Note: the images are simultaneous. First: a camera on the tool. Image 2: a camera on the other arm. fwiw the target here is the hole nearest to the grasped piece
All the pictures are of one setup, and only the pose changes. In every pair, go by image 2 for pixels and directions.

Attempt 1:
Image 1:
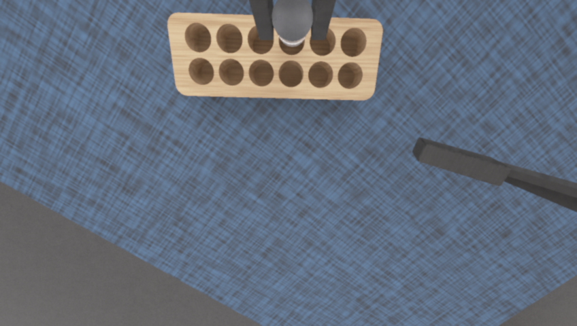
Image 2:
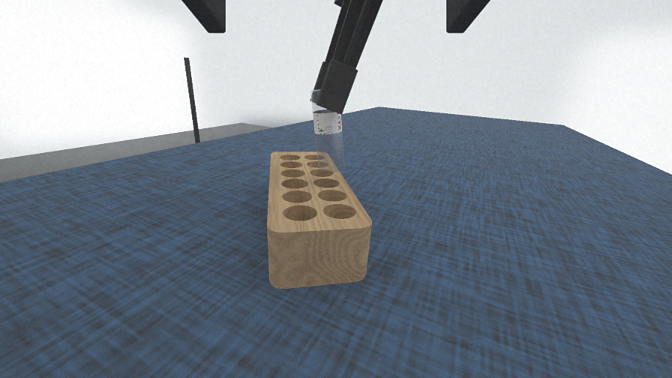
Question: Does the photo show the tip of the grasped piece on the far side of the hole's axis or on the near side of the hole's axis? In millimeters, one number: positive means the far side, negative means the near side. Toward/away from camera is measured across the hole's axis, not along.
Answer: 0

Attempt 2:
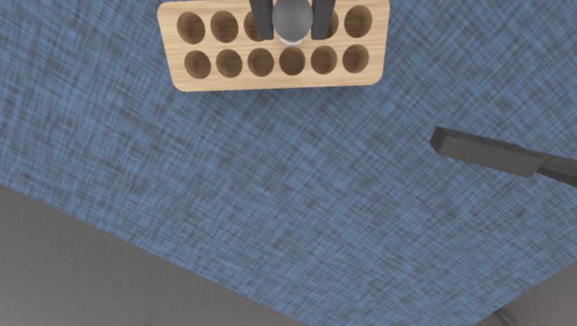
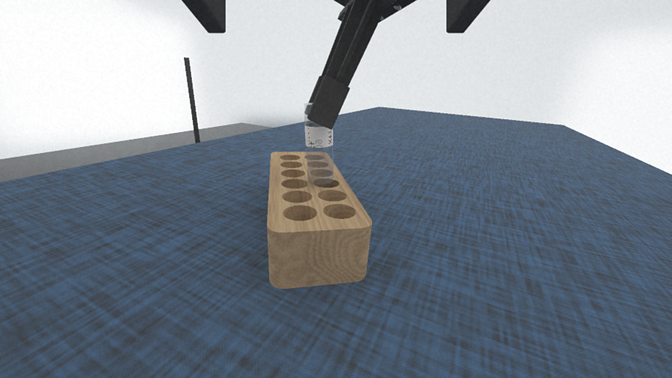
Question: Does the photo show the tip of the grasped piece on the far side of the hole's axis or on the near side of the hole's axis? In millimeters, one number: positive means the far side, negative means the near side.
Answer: -2

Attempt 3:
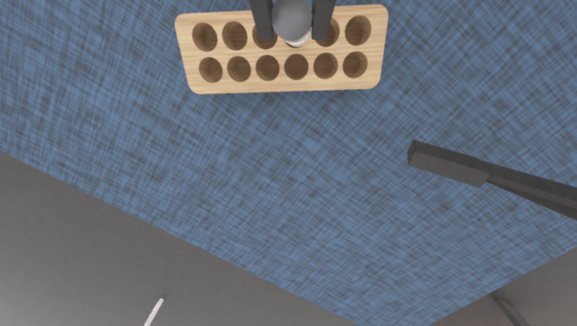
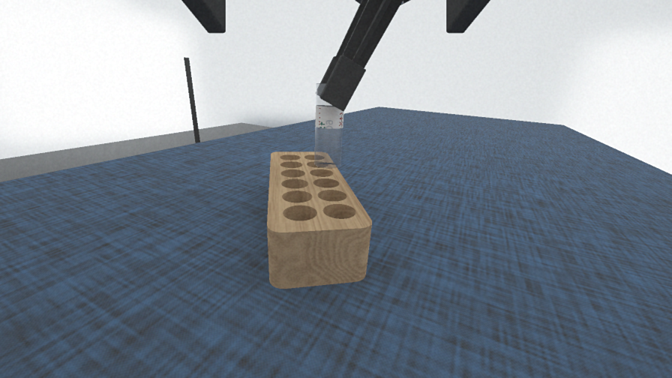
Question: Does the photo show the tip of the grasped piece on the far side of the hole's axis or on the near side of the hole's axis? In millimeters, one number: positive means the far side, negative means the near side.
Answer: -2

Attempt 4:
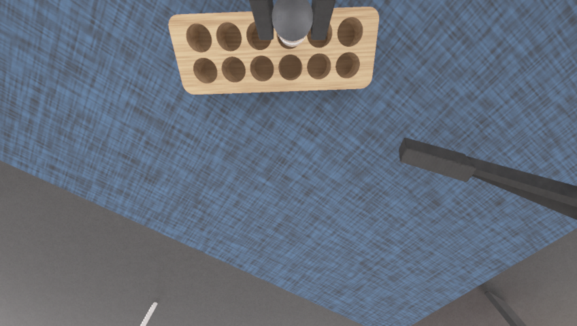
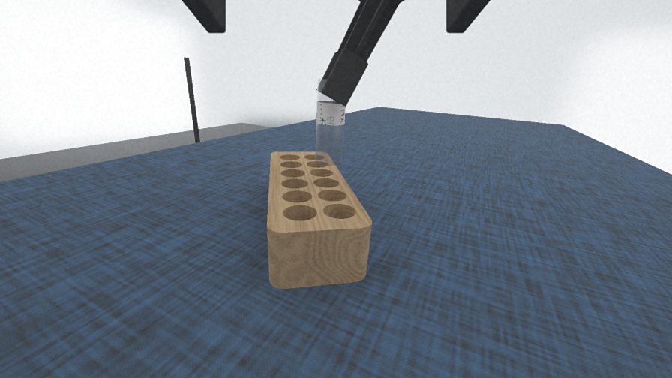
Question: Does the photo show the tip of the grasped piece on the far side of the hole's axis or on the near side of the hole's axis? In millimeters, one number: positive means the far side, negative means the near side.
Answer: -3

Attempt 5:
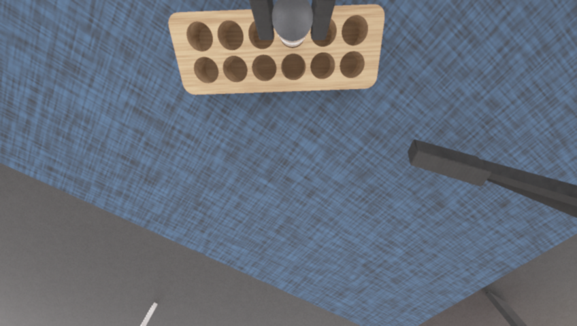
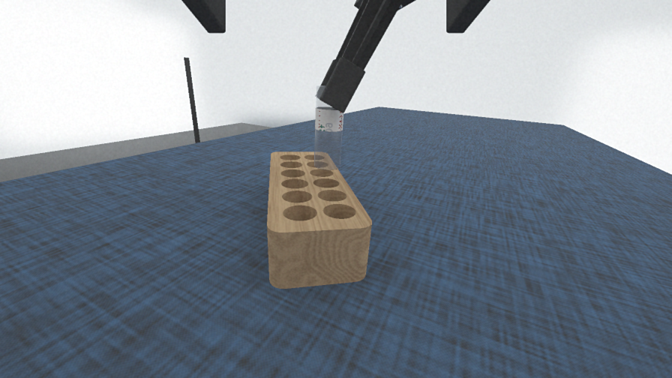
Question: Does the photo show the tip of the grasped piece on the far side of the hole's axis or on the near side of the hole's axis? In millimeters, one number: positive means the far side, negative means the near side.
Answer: 0
